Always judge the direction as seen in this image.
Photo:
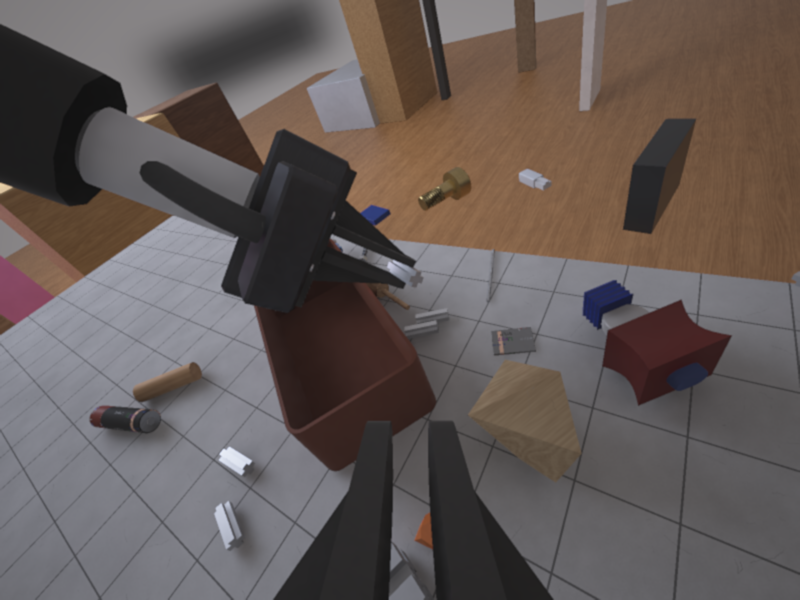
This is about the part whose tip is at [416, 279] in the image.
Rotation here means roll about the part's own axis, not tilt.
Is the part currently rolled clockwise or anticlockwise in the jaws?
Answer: anticlockwise

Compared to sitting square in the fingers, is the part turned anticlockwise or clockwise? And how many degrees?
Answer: anticlockwise, 10°
